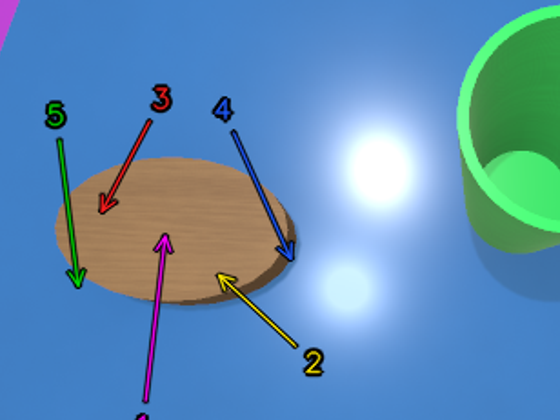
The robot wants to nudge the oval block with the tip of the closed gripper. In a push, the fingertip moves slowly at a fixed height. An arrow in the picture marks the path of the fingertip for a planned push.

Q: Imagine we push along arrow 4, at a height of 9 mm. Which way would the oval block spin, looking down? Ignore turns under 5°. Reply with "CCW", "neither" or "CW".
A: CW
